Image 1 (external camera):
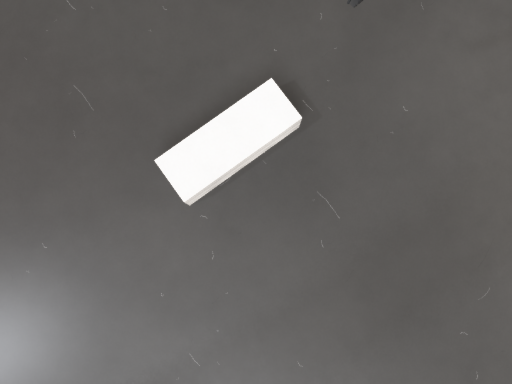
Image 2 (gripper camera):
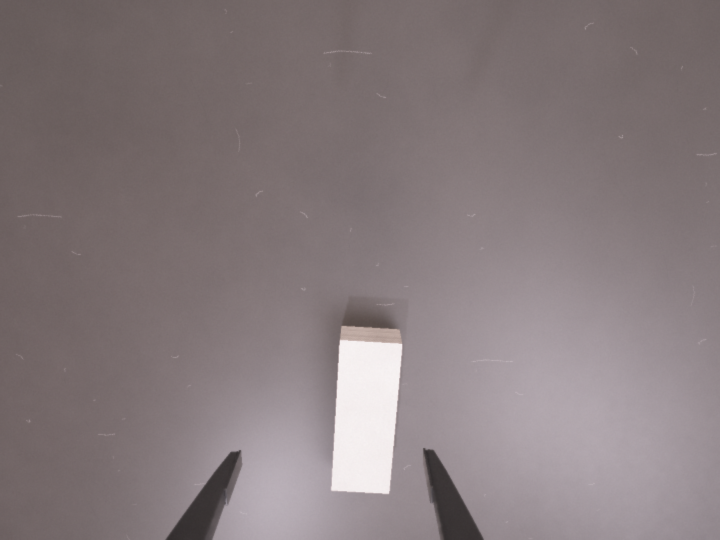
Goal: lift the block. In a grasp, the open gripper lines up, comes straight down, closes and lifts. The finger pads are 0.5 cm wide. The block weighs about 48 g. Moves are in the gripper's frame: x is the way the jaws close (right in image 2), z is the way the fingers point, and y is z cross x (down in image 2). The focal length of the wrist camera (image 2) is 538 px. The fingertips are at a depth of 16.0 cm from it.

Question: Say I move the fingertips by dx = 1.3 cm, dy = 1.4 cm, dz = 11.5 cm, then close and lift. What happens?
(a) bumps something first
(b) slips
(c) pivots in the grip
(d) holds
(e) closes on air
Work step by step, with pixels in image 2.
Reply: Open fingertips: (317, 349) and (423, 347)
Their height above the table: 1.3 cm
Way in: clear.
The fingers overlap it by 0.8 cm from their tips.
Width at the pads: 3.0 cm
Once gripped, the pads press on it about 5° from head-on.
Weight: about 48 g
Center of mass: (365, 410), 3.6 cm horizontally from the middle of where it's gripped
The pads can hold that.
Answer: d

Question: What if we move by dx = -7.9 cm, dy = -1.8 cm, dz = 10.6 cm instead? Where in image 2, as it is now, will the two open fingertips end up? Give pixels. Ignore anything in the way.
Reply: (123, 295) and (234, 294)

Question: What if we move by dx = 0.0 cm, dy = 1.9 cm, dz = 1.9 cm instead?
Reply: (257, 473) and (416, 471)
